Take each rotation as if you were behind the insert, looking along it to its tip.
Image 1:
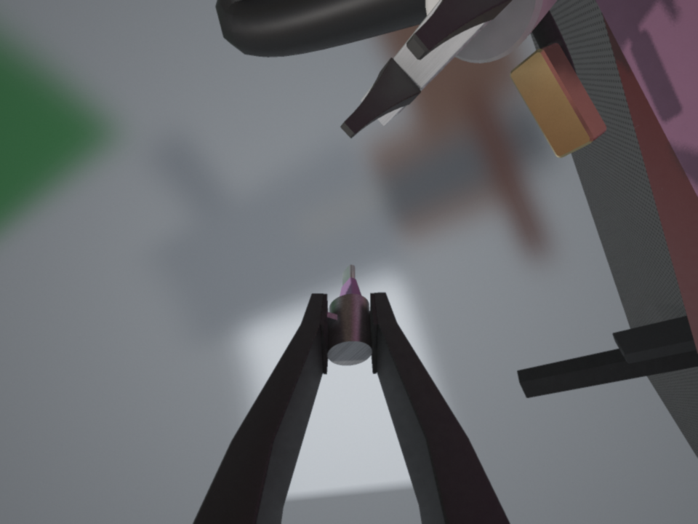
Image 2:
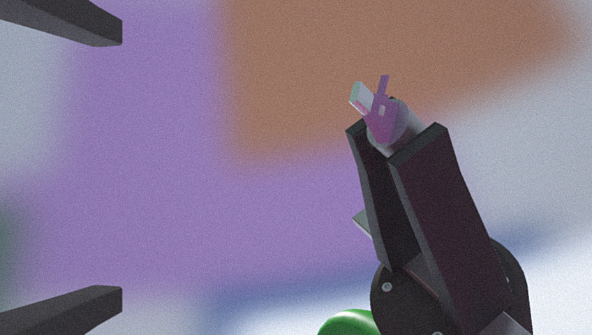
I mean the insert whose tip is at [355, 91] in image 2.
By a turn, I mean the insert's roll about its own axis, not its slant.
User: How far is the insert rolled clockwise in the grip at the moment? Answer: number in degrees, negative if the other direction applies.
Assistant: +31
